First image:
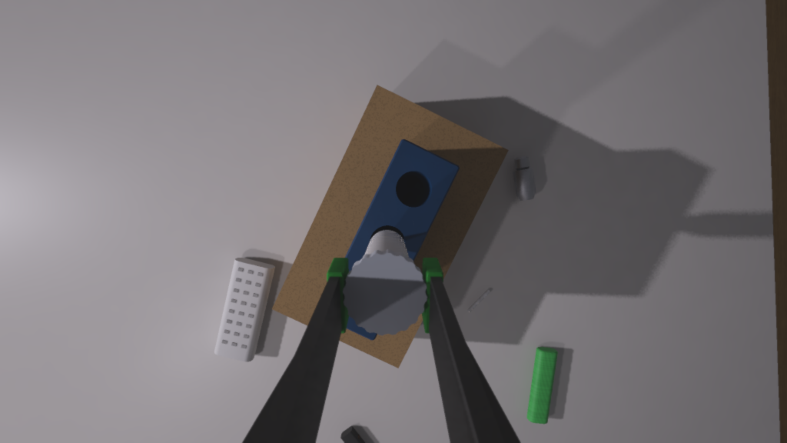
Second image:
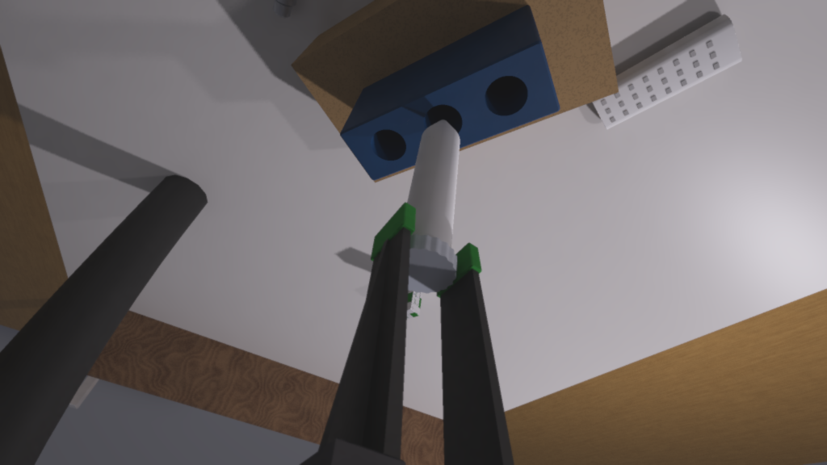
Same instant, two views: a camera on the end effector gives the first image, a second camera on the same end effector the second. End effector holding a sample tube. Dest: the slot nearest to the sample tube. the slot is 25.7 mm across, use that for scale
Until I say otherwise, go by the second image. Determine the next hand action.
It's lined up and straight, so guide it straight in.
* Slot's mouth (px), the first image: (387, 243)
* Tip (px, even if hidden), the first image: (387, 243)
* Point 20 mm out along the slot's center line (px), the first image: (387, 247)
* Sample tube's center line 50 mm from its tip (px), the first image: (386, 256)
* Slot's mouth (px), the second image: (442, 122)
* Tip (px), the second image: (443, 123)
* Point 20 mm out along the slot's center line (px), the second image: (440, 138)
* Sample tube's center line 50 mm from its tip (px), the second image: (436, 167)
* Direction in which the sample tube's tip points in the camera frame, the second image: [0.14, -0.70, 0.70]
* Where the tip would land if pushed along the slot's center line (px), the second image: (443, 123)
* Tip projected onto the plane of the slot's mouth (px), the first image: (387, 243)
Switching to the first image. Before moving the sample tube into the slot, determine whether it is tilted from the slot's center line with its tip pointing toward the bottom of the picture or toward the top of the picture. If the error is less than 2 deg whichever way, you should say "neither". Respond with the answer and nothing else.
neither
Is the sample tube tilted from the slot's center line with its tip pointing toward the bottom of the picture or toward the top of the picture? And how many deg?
0 deg
